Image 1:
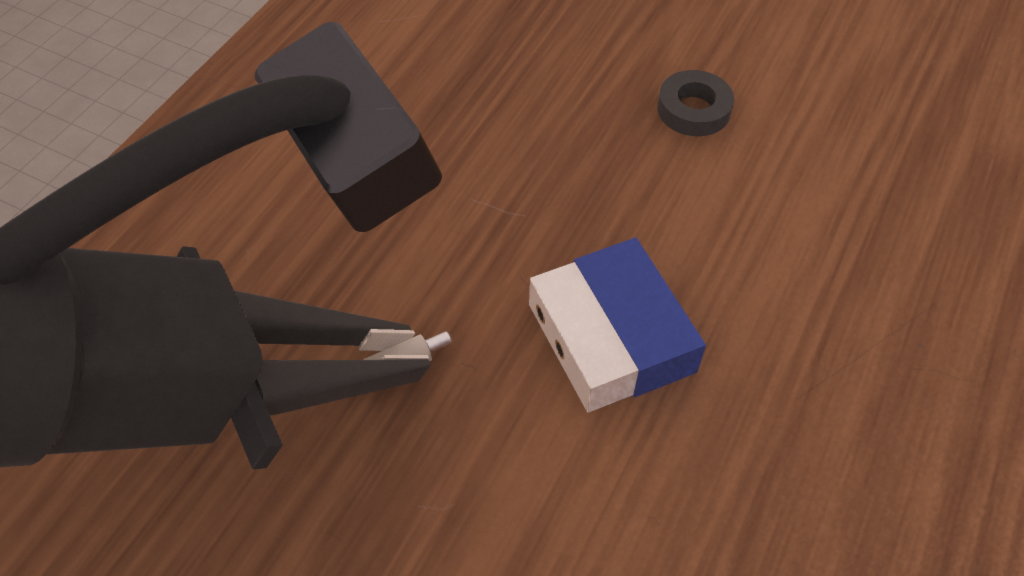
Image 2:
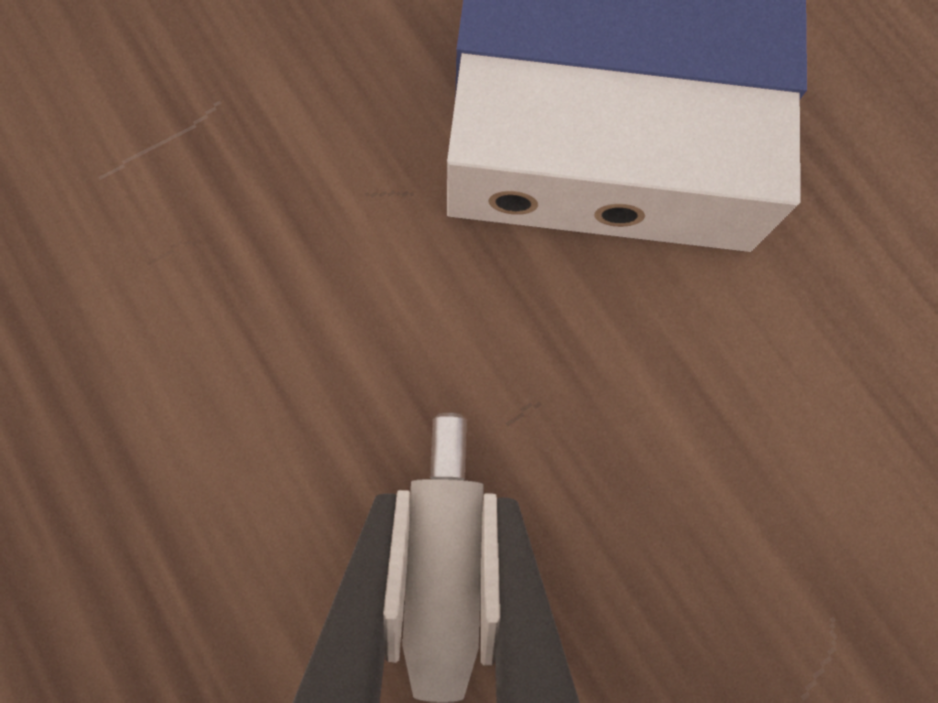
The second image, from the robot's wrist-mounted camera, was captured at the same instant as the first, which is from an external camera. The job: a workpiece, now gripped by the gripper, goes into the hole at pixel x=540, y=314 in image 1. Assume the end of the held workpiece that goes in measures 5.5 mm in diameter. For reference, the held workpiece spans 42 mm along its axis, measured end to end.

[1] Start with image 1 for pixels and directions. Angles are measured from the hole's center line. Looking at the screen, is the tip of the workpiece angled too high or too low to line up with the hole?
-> Too high
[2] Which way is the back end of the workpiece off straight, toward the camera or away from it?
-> Toward the camera, by 2.3°.
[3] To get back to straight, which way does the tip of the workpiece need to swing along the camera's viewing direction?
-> Toward the camera
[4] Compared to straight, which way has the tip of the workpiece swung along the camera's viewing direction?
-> Away from the camera
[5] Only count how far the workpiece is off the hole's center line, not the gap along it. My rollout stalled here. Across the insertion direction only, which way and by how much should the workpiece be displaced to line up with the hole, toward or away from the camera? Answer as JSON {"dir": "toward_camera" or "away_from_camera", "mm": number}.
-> {"dir": "toward_camera", "mm": 5.7}
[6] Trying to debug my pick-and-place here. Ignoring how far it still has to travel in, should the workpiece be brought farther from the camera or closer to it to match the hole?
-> Closer
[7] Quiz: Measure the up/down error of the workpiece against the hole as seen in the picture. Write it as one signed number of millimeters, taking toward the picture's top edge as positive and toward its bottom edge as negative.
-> +4.1 mm
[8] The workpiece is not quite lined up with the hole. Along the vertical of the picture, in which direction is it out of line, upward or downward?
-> Upward
